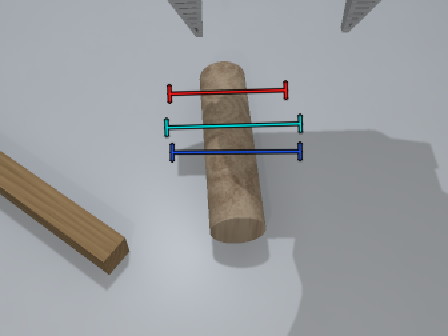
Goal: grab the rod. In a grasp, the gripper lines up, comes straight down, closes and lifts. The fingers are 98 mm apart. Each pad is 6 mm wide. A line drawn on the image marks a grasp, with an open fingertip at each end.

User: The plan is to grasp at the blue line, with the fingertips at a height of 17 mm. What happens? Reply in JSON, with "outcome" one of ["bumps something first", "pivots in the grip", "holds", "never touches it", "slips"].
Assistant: {"outcome": "holds"}
